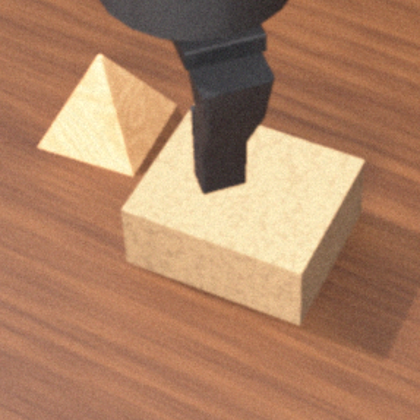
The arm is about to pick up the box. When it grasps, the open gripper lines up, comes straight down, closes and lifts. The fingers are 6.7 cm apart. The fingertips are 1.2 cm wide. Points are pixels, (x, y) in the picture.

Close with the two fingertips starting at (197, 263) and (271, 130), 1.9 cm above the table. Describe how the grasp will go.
It's held firmly, and lifts cleanly.
